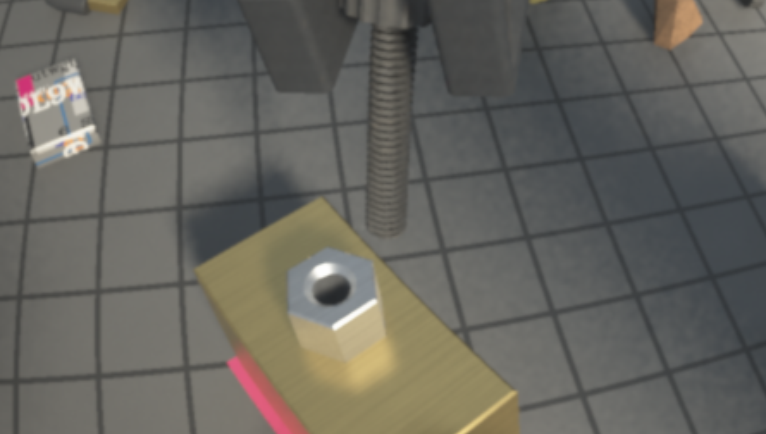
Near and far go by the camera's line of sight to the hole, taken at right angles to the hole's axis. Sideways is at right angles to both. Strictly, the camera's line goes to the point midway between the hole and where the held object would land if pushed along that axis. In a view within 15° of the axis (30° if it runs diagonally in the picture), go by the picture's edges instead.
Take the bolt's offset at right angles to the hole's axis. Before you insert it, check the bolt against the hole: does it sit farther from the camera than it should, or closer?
Closer
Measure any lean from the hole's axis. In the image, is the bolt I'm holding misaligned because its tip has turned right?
No
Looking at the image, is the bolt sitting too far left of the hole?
No
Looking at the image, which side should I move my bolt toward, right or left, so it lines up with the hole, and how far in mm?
Left, 11 mm
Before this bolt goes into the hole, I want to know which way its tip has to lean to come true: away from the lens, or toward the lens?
Away from the lens
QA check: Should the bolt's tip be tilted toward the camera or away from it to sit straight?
The tip should be tilted 6.4° away from the camera.
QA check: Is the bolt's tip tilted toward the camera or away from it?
The tip is tilted 6.4° toward the camera.
